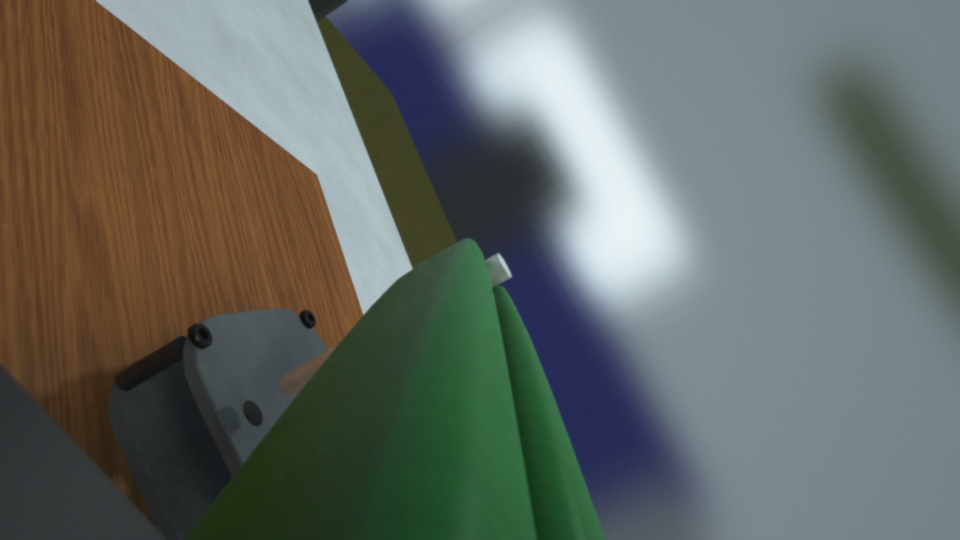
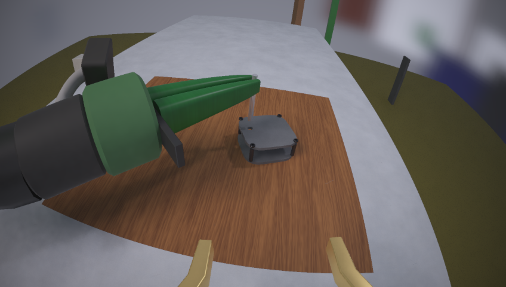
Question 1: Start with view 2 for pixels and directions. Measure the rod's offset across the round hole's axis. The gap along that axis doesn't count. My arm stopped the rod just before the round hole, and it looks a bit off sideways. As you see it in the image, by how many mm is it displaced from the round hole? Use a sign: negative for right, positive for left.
+1.0 mm
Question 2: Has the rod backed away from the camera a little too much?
Yes
